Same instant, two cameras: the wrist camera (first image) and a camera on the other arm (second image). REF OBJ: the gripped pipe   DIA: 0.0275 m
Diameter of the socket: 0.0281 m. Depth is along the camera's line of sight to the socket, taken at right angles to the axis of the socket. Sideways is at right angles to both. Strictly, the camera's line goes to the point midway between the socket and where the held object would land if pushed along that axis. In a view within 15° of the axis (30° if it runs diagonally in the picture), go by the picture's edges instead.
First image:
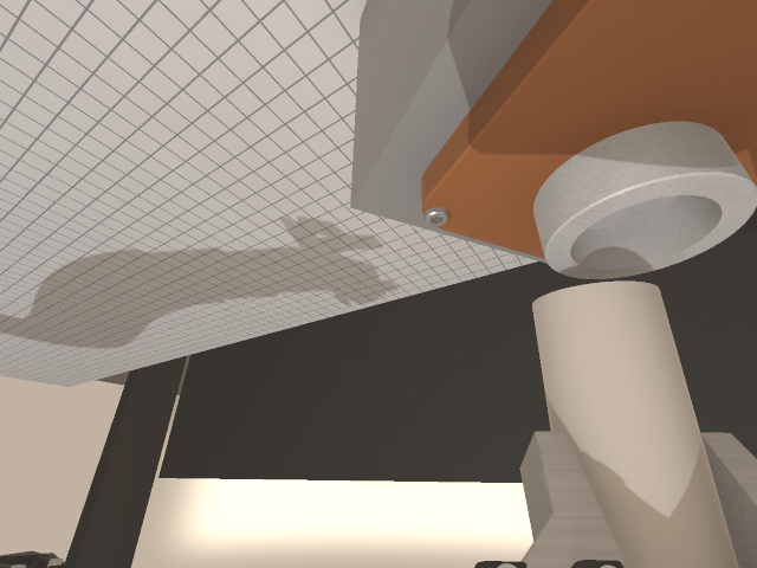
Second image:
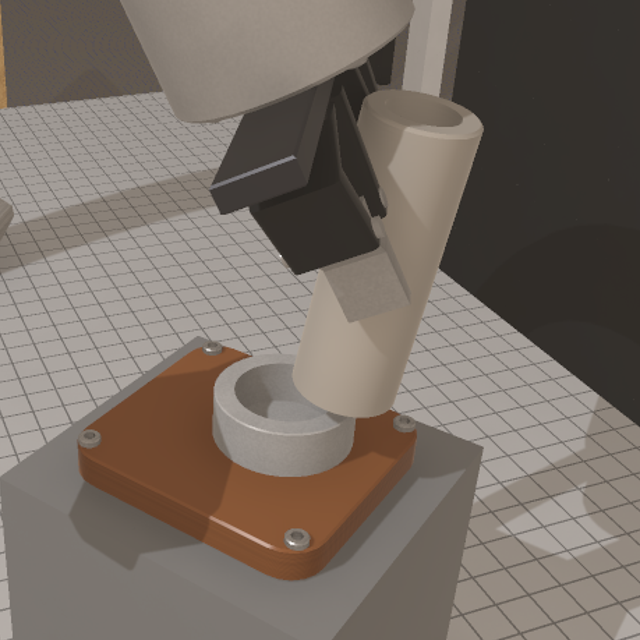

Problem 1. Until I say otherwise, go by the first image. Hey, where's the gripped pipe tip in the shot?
(591, 299)

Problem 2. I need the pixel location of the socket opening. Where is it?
(640, 238)

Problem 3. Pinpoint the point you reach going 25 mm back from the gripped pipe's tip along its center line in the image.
(613, 405)

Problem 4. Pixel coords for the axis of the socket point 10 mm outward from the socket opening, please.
(656, 277)

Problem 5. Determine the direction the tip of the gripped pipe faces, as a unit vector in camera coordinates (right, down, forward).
[0.01, -0.93, 0.36]

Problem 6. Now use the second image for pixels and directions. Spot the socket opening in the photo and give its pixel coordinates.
(285, 391)

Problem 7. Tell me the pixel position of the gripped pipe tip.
(343, 384)

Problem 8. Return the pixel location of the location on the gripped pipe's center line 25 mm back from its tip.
(367, 304)

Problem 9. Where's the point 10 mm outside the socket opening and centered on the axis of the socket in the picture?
(288, 360)

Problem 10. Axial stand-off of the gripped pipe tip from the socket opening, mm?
8 mm

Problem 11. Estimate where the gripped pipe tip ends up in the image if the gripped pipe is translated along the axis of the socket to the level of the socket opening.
(340, 409)

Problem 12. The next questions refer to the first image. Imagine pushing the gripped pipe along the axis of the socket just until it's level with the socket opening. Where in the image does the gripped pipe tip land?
(582, 272)

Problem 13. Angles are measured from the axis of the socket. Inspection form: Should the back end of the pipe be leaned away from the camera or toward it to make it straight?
The back end should be leaned 7° toward the camera.

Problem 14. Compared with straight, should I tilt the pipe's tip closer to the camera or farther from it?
Farther from the camera.

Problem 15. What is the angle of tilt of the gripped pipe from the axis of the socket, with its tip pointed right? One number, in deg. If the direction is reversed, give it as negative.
5

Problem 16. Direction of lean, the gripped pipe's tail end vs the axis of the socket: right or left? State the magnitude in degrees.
5° left

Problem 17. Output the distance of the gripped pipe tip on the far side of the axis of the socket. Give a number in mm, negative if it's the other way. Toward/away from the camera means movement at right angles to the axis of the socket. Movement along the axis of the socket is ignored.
9
